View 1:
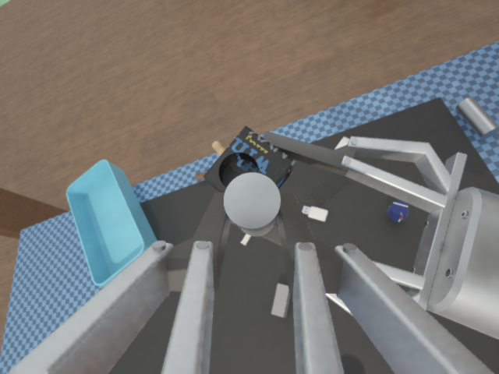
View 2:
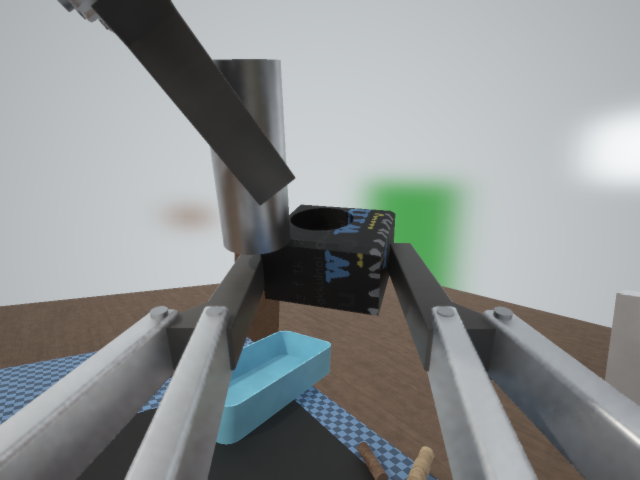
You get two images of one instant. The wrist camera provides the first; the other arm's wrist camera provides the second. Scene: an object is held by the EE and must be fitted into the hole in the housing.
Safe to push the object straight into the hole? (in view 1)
No. Shift the object 11.4 mm left and 30.2 mm up in the image. Then guide it straight in.
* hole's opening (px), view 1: (238, 171)
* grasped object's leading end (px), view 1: (256, 216)
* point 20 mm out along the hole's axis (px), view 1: (235, 162)
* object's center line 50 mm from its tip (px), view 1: (252, 203)
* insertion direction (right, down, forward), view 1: [0.07, 0.21, 0.97]
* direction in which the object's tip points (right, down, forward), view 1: [0.05, 0.23, 0.97]
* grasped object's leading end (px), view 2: (257, 239)
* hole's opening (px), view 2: (321, 218)
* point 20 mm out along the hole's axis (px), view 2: (320, 171)
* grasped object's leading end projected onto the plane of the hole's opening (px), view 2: (257, 241)
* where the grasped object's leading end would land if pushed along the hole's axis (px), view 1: (256, 217)
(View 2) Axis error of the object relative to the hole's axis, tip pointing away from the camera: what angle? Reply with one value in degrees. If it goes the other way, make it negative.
1
